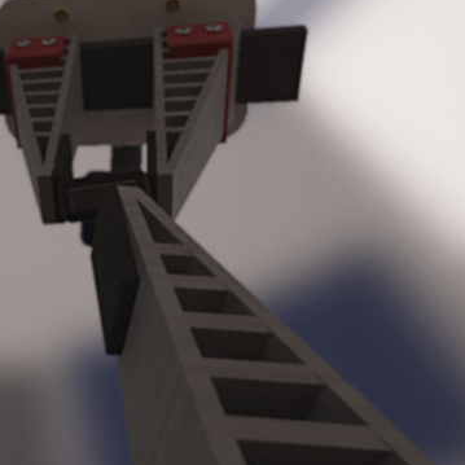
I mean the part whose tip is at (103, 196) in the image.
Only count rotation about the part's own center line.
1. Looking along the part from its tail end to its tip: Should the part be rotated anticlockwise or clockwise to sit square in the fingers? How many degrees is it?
Anticlockwise, 8°
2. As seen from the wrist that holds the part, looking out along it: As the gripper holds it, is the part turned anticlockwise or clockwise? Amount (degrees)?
Clockwise, 8°
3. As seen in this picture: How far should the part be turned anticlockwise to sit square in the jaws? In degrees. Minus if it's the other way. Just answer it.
-8
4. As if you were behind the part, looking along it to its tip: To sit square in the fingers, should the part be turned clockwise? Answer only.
No
